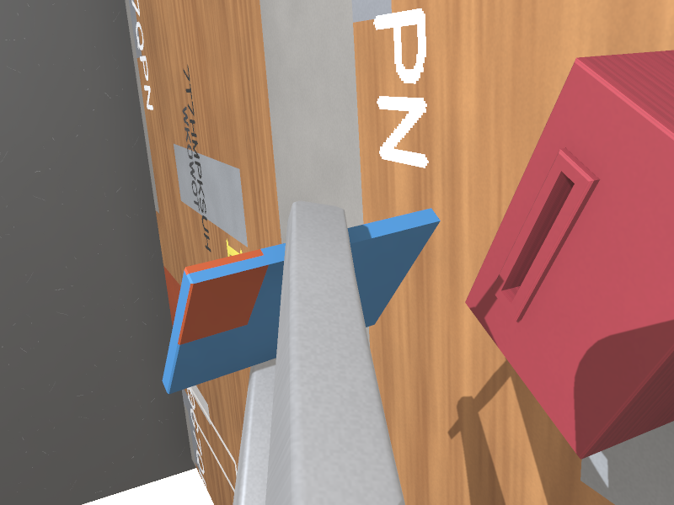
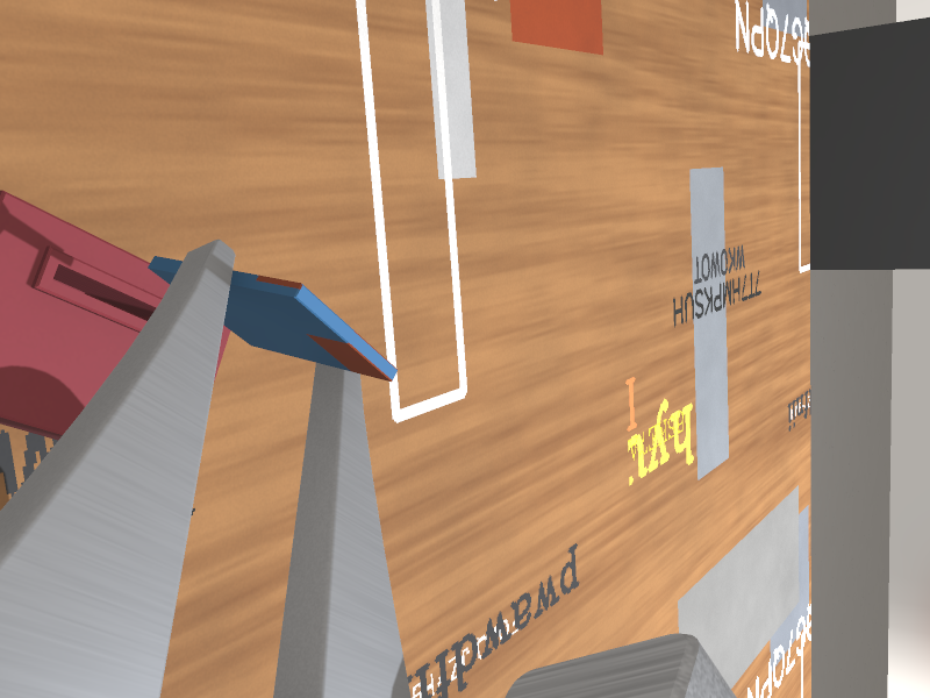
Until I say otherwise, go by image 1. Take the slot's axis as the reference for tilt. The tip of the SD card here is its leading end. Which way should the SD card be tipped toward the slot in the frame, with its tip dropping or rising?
dropping
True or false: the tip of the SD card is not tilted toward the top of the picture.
False
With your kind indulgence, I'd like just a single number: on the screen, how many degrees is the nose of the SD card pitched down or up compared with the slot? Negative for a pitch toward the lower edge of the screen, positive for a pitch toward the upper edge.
+3°
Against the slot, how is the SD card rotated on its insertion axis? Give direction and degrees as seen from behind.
Clockwise 9°
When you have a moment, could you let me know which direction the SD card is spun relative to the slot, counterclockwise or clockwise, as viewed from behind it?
Clockwise
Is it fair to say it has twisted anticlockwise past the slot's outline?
No
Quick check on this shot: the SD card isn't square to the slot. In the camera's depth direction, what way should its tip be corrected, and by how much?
Toward the camera, 6°
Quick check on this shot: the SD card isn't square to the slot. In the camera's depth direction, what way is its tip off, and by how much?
Away from the camera, 6°
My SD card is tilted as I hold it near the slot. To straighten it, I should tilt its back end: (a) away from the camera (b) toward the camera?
a
